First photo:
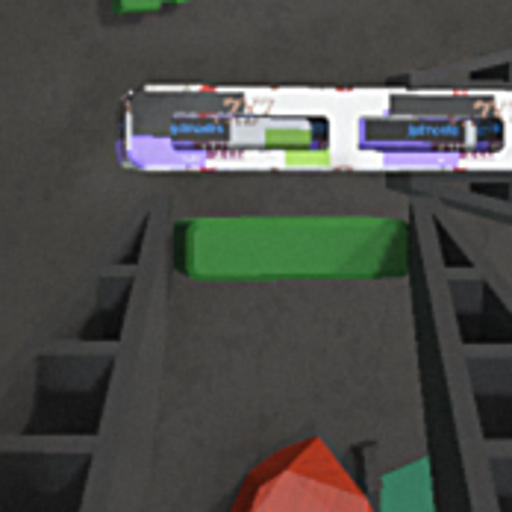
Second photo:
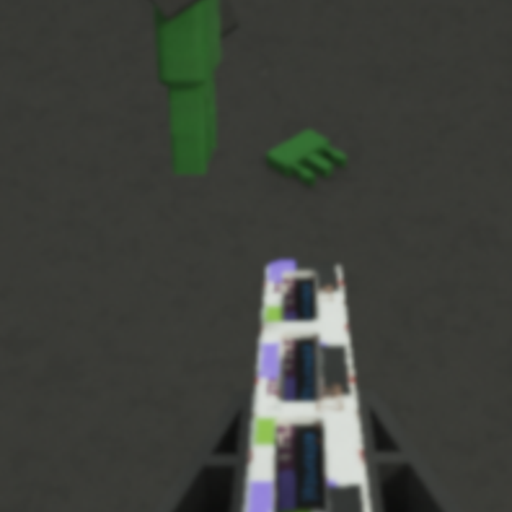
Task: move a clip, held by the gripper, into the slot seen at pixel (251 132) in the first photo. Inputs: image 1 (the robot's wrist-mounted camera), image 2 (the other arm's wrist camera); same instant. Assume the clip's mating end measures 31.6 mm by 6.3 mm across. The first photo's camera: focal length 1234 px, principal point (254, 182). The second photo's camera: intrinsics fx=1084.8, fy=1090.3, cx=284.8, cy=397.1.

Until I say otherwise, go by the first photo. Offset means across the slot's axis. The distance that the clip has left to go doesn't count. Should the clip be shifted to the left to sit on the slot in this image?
No
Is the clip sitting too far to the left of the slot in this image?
Yes
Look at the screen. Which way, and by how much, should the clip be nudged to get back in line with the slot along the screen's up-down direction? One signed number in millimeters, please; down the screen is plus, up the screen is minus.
-20.4 mm
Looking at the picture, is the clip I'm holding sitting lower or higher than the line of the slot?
lower
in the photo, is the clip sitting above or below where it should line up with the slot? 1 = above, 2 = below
2
